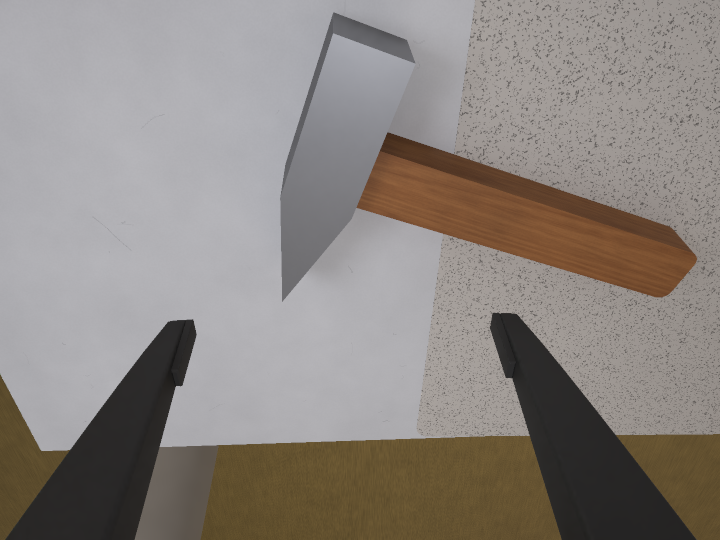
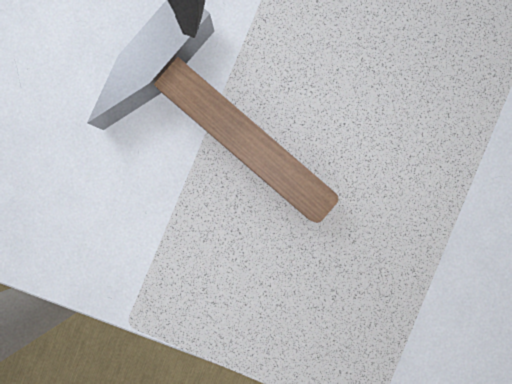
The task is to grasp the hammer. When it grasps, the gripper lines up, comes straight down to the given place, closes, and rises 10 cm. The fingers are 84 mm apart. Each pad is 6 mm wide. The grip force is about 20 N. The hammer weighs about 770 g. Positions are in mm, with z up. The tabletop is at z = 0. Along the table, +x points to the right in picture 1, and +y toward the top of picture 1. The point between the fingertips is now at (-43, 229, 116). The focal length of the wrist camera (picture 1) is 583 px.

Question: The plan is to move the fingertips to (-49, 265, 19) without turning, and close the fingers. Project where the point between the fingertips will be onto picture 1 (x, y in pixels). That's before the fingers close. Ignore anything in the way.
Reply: (325, 82)

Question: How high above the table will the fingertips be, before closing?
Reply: 19 mm

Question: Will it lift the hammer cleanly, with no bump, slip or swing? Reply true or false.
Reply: false

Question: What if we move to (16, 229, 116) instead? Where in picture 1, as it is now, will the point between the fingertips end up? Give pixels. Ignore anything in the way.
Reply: (551, 318)

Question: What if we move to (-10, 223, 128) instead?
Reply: (466, 364)

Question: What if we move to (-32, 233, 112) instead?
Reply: (382, 301)
